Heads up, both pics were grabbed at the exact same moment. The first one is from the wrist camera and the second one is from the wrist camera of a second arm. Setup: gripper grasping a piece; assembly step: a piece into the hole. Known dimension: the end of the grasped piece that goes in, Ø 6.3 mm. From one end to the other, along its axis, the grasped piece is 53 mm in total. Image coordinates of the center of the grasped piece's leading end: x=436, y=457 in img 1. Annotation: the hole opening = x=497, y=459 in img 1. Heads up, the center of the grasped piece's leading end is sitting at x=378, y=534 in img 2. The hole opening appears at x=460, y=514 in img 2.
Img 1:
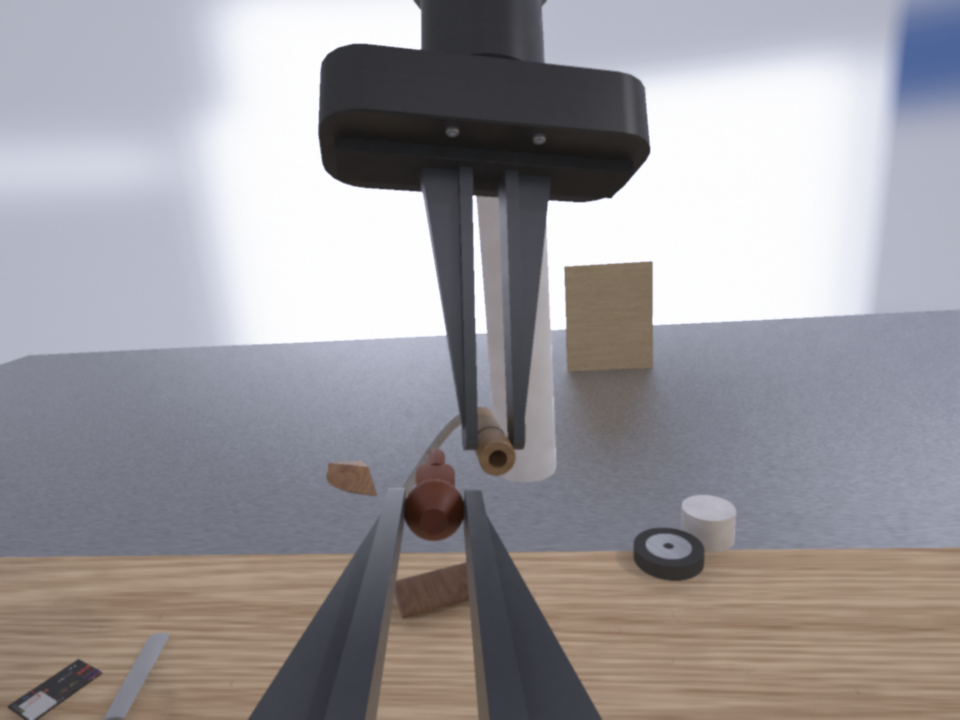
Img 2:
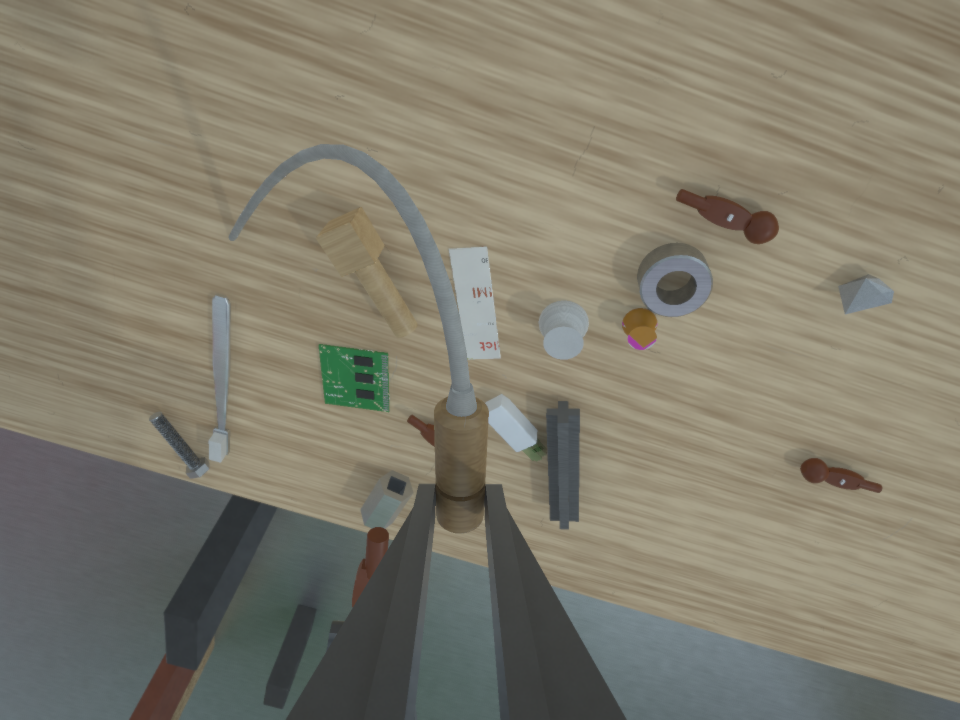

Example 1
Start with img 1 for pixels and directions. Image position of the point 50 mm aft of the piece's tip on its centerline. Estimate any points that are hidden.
x=434, y=517

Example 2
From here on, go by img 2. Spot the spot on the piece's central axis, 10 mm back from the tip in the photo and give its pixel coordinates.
x=376, y=558

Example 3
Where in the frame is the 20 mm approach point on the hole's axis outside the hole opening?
x=459, y=557

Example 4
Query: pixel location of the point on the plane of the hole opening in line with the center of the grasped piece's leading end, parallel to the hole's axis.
x=376, y=523

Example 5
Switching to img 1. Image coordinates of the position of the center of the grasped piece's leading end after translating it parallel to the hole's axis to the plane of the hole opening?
x=434, y=451

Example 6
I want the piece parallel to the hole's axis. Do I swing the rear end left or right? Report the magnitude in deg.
right, 4 degrees

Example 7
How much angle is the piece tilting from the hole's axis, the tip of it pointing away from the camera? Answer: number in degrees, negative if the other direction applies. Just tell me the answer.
7

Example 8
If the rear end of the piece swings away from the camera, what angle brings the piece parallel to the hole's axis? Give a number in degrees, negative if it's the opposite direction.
7

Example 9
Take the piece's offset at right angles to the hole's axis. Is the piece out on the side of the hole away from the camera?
No

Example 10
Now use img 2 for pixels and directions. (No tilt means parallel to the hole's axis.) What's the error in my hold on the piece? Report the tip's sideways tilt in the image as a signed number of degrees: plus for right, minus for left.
7°

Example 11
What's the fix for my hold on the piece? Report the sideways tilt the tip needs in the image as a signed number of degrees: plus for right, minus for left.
-7°
